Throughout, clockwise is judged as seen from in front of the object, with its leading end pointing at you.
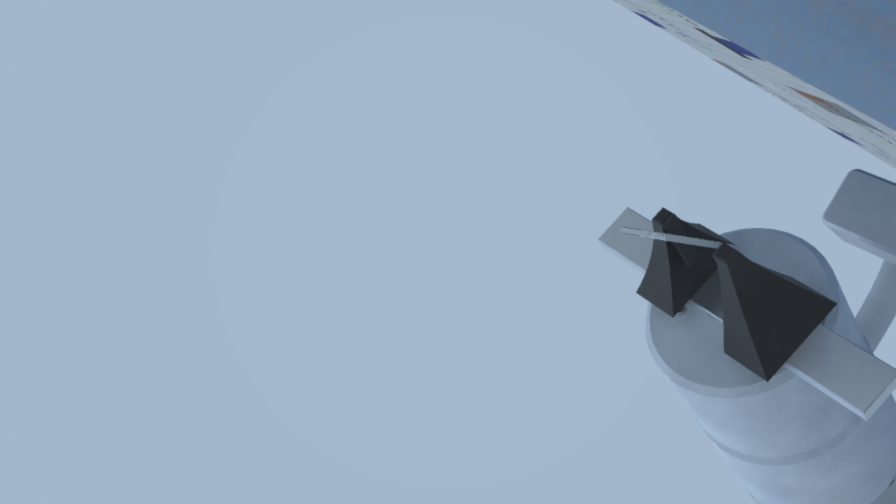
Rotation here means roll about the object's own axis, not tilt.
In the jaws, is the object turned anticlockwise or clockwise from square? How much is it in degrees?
Anticlockwise, 18°
